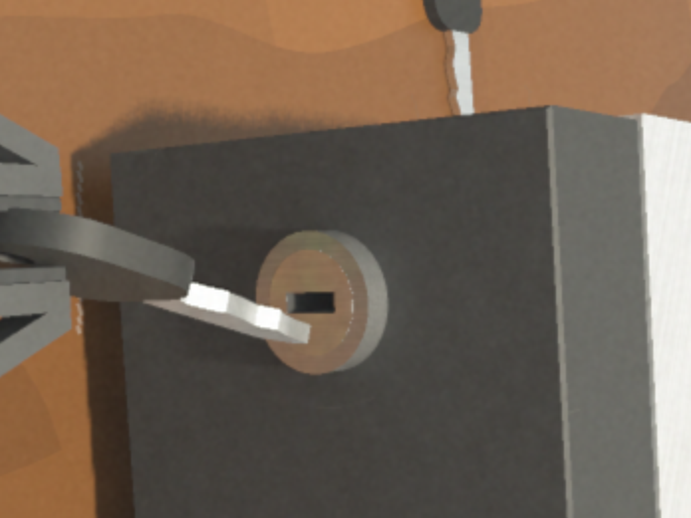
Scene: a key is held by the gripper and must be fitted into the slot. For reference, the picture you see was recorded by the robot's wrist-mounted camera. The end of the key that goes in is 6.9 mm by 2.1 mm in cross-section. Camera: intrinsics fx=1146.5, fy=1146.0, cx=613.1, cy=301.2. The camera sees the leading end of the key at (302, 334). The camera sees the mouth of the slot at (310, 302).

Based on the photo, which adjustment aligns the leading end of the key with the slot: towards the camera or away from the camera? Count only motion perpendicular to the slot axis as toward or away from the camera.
Away
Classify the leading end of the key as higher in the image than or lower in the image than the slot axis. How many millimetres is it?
Lower, 3.5 mm
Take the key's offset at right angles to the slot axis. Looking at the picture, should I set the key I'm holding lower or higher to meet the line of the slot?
higher
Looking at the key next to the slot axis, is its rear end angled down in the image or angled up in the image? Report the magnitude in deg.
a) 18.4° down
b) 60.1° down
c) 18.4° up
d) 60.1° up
c
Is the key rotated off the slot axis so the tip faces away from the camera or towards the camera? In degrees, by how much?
Towards, 0.9°
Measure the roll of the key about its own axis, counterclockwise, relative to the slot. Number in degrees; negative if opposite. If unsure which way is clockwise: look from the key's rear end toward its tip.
0.0
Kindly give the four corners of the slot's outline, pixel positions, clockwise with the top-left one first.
(286, 292), (334, 291), (335, 313), (287, 314)
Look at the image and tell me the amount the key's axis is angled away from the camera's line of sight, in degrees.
45.2°
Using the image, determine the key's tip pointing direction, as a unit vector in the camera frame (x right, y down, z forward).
[0.46, 0.25, 0.85]
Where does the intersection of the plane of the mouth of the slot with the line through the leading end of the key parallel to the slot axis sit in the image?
(348, 327)
